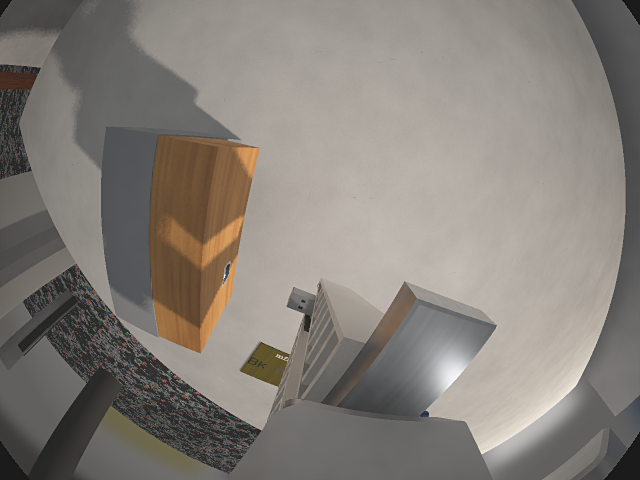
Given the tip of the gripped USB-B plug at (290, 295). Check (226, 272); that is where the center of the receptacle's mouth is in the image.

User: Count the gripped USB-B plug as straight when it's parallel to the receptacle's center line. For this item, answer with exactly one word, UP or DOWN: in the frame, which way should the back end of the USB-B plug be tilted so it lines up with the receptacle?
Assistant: UP
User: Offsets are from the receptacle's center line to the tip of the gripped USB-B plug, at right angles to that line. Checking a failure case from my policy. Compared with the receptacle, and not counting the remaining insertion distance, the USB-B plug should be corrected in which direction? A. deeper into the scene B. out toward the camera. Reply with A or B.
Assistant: A
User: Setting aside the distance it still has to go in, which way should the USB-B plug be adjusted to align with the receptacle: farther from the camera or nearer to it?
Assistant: Farther
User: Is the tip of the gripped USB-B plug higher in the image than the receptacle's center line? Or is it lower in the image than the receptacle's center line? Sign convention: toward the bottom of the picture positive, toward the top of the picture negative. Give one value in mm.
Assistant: 2
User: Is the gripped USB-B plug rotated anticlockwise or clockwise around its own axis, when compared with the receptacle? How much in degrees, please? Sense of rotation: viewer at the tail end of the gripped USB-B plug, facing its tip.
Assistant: clockwise, 5 degrees
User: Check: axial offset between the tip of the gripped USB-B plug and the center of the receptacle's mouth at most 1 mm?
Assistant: no
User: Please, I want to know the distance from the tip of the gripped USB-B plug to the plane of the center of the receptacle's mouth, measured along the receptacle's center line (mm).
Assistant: 31 mm
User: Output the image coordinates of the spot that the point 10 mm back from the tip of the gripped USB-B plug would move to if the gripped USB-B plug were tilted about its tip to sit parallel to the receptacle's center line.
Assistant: (312, 301)
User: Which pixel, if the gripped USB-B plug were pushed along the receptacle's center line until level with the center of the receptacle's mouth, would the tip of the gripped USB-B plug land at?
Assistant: (223, 276)
